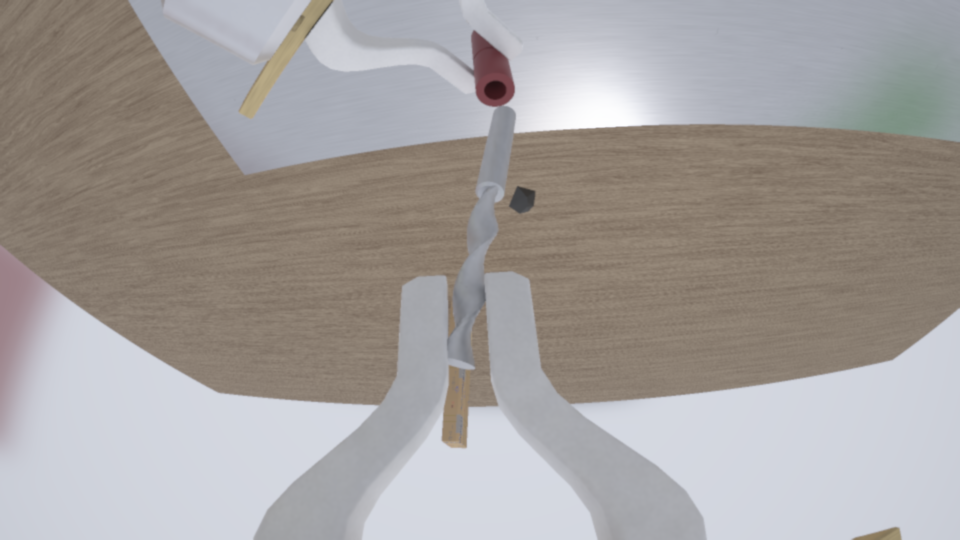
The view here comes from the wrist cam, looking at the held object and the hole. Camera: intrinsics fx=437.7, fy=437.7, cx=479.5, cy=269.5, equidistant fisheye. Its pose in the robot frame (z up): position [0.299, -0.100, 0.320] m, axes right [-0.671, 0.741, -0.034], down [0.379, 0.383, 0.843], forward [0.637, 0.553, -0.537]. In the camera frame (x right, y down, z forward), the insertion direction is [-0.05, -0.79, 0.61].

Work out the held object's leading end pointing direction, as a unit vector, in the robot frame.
[-0.01, 0.13, -0.99]

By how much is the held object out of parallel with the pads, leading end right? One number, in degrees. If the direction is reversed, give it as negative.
11

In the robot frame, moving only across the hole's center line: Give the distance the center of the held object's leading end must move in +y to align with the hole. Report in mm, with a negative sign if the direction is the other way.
1.3

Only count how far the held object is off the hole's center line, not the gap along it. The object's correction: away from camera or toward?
Away from the camera.

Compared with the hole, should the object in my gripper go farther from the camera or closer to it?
It should go farther from the camera.

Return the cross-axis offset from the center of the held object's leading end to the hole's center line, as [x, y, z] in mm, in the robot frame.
[2.9, 1.3, 0.3]

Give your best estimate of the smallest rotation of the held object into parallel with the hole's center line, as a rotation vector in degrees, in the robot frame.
[-8, -8, -1]
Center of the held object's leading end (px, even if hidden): (504, 114)
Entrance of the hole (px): (495, 90)
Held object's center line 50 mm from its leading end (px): (475, 264)
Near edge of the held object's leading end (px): (503, 106)
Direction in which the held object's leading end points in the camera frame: [0.14, -0.79, 0.60]
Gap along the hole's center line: 18.7 mm
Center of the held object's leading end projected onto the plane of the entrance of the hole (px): (498, 81)
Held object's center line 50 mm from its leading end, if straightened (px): (529, 265)
